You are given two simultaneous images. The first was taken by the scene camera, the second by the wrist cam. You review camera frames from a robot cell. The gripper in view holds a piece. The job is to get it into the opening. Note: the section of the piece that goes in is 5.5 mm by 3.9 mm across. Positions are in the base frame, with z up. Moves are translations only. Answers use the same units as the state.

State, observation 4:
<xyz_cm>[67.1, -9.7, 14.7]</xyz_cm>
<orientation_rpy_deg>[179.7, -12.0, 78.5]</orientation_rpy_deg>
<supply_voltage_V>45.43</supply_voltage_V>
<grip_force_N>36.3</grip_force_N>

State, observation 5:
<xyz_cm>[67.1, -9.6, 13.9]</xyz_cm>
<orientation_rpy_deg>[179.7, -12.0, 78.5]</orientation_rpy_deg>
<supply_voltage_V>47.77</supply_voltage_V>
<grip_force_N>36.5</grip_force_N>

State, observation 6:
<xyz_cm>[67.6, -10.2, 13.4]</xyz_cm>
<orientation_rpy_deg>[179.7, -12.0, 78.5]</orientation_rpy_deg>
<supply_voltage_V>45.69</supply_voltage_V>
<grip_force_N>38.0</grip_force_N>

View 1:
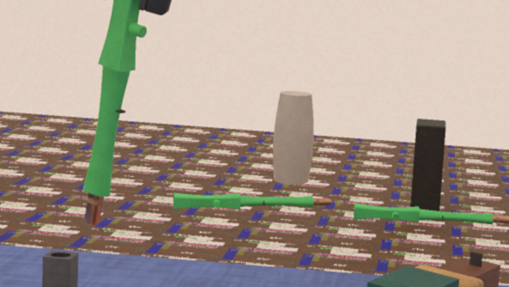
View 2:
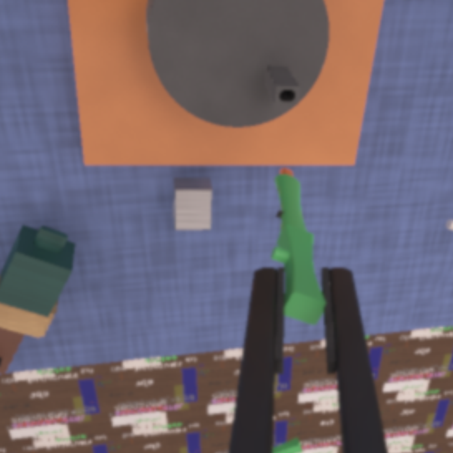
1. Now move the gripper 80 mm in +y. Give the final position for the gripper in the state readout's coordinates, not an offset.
[67.6, -2.2, 13.4]
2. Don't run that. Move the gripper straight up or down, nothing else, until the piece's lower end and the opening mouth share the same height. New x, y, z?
[67.6, -10.2, 13.2]
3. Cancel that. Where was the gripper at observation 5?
[67.1, -9.6, 13.9]
